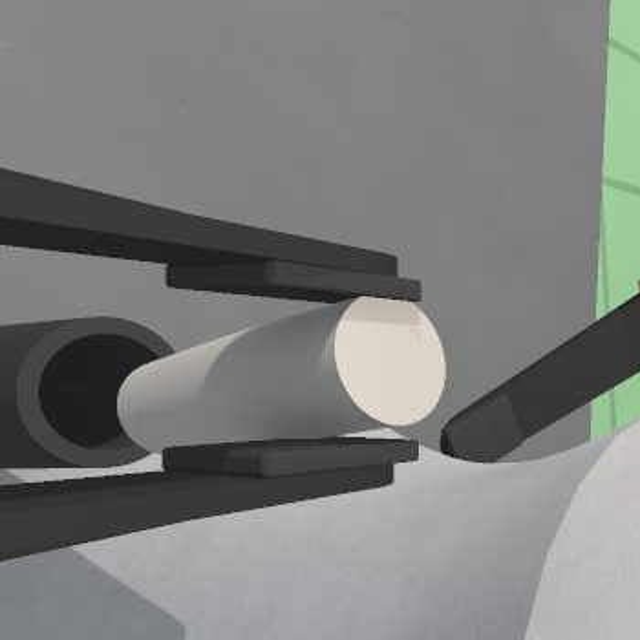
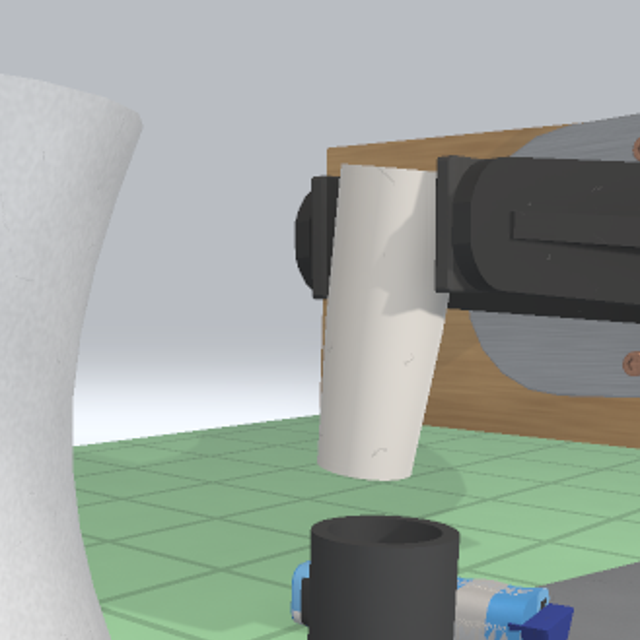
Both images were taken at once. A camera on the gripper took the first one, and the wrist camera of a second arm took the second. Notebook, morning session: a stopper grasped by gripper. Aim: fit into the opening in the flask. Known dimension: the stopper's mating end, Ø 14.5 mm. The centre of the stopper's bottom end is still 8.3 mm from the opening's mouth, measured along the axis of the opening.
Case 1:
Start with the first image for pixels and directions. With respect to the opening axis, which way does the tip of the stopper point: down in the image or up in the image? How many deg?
7° down
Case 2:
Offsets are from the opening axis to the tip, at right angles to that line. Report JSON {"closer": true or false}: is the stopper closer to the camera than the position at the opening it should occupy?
{"closer": false}
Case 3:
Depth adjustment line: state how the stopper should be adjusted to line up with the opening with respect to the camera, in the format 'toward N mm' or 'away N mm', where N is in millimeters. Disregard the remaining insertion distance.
toward 2 mm
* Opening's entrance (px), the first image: (109, 392)
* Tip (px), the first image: (170, 407)
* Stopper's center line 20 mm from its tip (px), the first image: (286, 382)
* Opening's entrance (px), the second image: (384, 530)
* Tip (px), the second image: (364, 467)
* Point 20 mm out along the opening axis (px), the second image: (391, 377)
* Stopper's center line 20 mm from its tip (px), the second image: (385, 312)
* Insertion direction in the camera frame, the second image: [-0.01, 0.97, 0.25]
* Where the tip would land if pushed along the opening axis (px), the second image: (361, 529)
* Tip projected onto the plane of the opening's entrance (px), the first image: (126, 409)
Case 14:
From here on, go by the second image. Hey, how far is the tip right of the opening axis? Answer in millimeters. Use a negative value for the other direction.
-3
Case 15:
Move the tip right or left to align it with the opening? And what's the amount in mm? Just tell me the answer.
3 mm right
